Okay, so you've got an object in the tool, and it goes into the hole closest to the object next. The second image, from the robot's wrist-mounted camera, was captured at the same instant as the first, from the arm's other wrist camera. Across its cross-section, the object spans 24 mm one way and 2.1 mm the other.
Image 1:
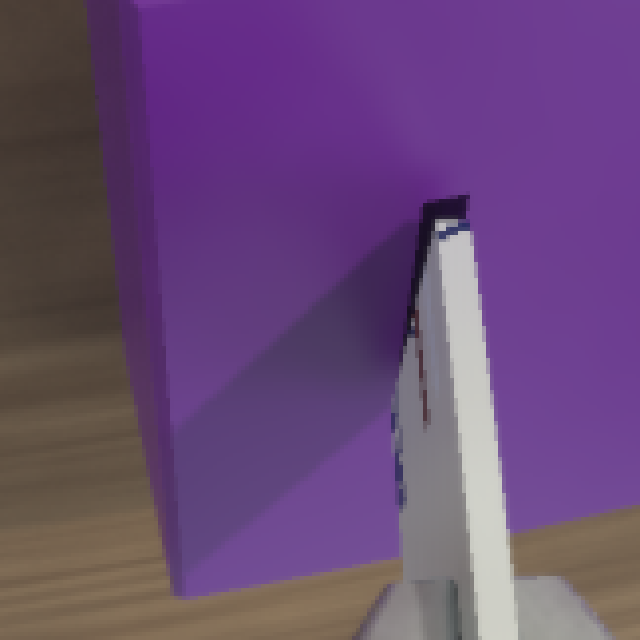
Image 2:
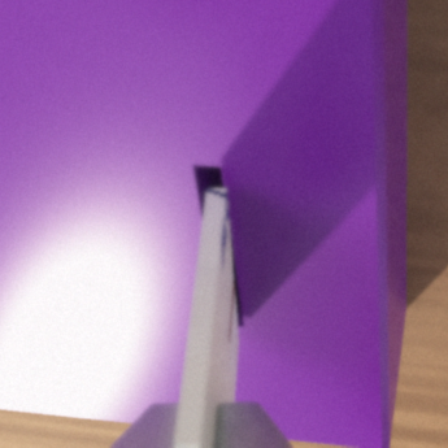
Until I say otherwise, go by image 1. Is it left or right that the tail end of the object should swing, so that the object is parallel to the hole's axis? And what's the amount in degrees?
9.6° right

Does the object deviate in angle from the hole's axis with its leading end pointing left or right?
Right

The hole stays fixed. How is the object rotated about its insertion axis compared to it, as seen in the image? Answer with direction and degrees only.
clockwise 2.8 degrees

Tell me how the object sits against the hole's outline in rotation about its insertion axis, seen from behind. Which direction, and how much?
Clockwise, 2.8 degrees

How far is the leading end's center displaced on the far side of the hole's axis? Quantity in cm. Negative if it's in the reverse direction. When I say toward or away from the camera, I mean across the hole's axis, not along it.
-0.11

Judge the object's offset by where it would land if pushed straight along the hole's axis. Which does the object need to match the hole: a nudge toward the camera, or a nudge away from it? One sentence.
It needs a nudge away from the camera.
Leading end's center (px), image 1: (426, 321)
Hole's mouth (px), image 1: (429, 305)
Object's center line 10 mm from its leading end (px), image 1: (440, 456)
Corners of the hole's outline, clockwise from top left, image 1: (422, 202), (469, 193), (435, 391), (394, 399)
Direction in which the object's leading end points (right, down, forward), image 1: [0.00, -0.77, 0.64]
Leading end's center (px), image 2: (223, 268)
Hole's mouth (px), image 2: (220, 251)
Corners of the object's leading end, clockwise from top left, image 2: (206, 187), (226, 187), (239, 339), (221, 340)
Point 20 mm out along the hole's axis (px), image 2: (171, 393)
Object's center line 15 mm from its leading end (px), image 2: (213, 374)
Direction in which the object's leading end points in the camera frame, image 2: [-0.01, -0.60, 0.80]
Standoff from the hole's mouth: 0.17 cm
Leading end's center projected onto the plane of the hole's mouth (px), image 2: (227, 258)
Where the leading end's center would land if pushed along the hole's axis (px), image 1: (420, 299)

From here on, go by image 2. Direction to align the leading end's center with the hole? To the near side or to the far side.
Near side

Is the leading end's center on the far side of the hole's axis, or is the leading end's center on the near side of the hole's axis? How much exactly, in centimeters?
0.07 cm to the far side

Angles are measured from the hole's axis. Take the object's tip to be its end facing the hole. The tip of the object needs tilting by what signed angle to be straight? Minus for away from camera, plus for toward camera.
+3.4°

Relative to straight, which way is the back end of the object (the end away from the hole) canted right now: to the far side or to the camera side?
Camera side
